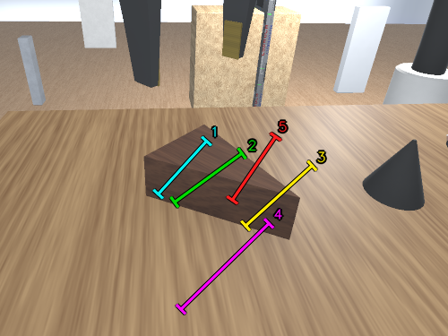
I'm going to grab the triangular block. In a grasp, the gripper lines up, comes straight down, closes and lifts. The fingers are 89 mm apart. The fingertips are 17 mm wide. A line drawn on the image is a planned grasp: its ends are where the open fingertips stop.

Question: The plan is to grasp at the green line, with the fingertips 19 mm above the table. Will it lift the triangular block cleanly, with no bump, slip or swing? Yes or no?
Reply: Yes
